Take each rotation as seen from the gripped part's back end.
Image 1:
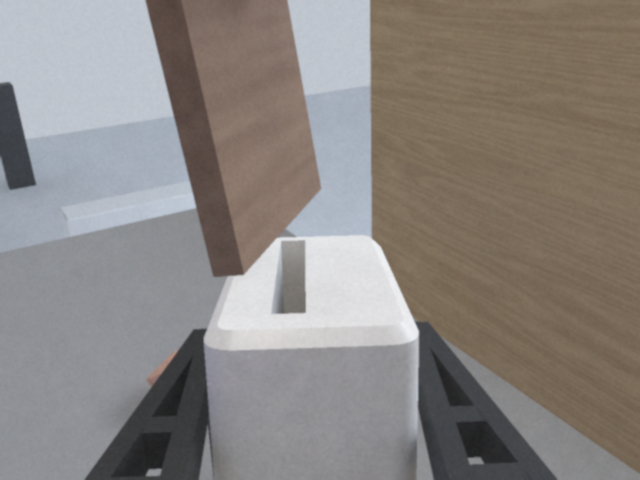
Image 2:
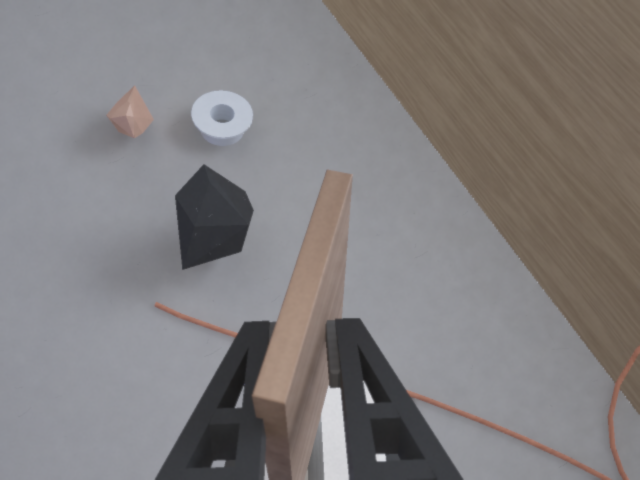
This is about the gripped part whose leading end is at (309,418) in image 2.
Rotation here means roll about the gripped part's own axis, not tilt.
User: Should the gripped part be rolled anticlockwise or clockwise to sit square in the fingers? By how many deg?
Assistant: anticlockwise, 16°
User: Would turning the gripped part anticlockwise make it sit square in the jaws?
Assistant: yes
